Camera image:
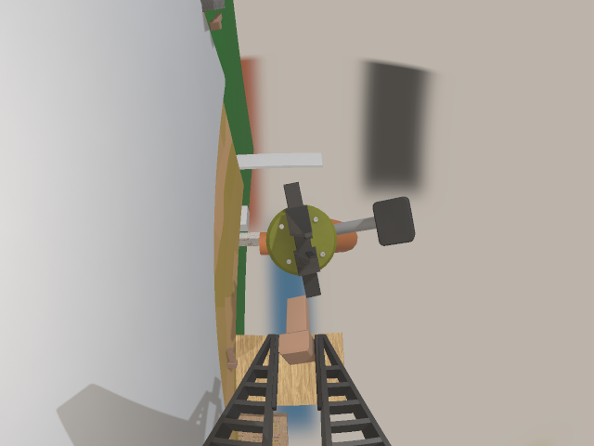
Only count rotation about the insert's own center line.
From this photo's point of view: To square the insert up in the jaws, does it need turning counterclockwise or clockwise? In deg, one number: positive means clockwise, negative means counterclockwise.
18
